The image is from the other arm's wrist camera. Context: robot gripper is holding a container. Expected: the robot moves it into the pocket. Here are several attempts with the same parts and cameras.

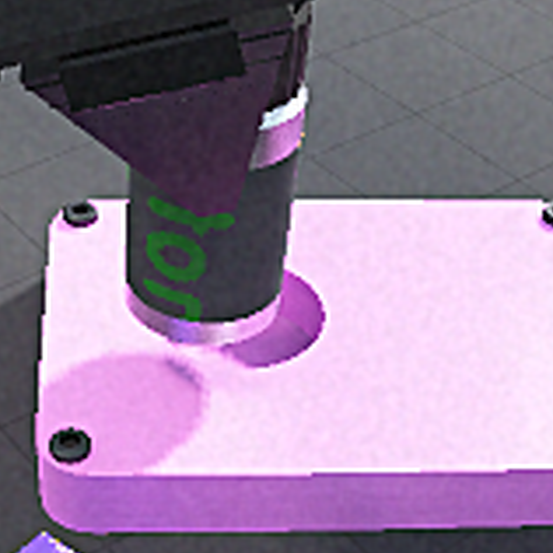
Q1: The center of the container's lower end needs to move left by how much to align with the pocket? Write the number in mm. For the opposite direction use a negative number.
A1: -7
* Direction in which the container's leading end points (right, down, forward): [-0.03, 0.76, 0.65]

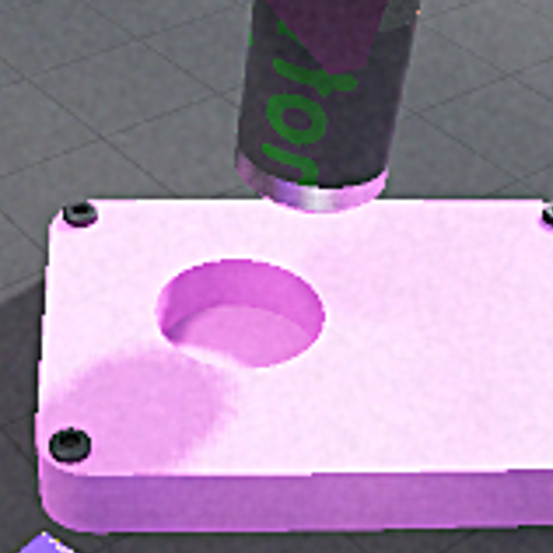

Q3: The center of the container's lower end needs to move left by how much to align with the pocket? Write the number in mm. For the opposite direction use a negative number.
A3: 10
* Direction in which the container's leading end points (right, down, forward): [-0.06, 0.75, 0.66]

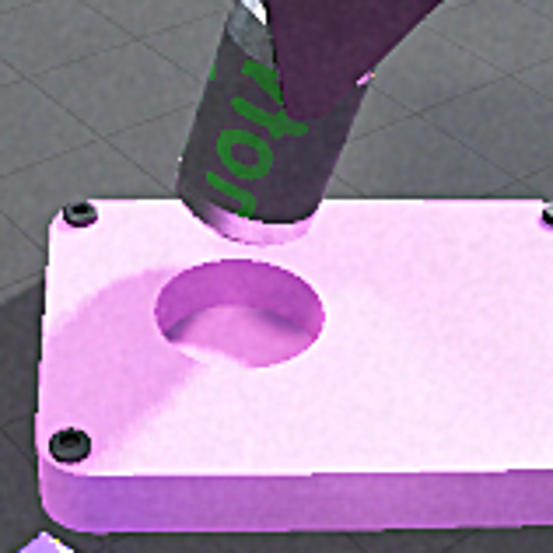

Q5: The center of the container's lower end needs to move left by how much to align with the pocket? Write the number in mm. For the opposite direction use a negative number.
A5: -1
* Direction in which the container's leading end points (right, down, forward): [-0.24, 0.72, 0.64]
